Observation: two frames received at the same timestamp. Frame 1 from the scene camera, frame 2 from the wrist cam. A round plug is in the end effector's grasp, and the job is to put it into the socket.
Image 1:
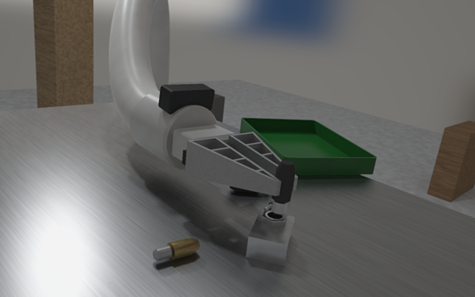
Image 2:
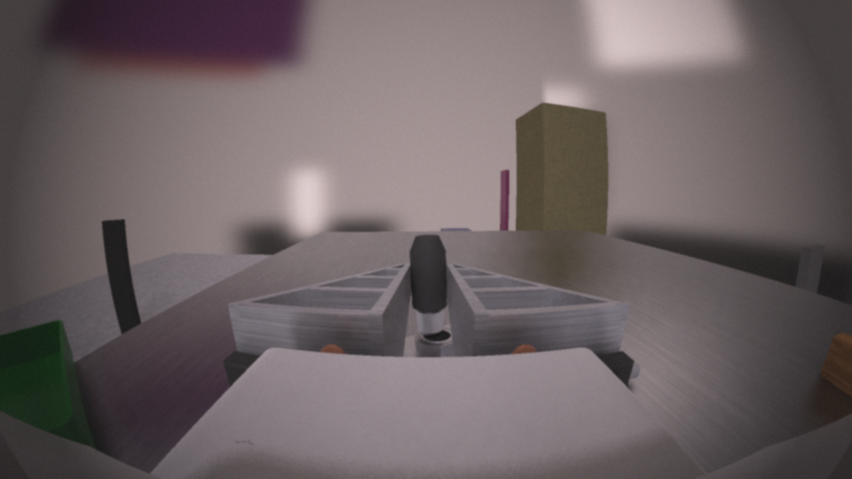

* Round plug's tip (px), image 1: (278, 212)
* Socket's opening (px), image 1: (274, 215)
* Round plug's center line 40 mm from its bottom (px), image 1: (285, 171)
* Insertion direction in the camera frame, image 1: [-0.11, 0.94, 0.31]
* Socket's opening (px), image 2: (437, 335)
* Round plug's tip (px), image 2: (430, 331)
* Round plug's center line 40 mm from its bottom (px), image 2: (427, 252)
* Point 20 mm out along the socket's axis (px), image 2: (437, 297)
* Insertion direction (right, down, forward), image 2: [0.00, 0.99, 0.13]
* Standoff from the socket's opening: 2.0 mm
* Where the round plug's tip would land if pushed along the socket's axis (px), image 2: (430, 334)
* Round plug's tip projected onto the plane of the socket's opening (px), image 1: (277, 214)

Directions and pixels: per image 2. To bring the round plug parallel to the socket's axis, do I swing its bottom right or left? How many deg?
Left, 2°

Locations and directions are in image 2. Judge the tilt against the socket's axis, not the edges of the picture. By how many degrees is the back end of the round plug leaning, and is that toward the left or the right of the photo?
2°, toward the left.
